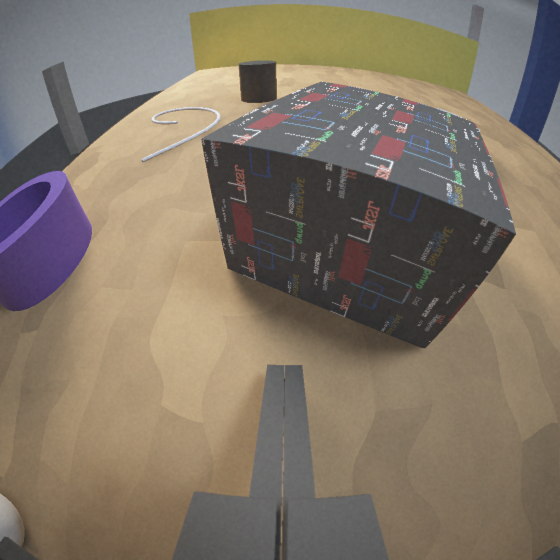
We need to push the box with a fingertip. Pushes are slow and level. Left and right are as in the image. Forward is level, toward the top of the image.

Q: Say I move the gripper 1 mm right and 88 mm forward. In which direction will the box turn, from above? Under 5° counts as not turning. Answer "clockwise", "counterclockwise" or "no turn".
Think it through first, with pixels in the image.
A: The push goes from (284, 374) to (285, 230).
In the image, it goes mostly up.
The center of mass is at (370, 180). Projected to the push's height, it's at (360, 224).
The push's line passes left of the center of mass.
Pushing up, left of the center of mass, turns it clockwise.
Answer: clockwise
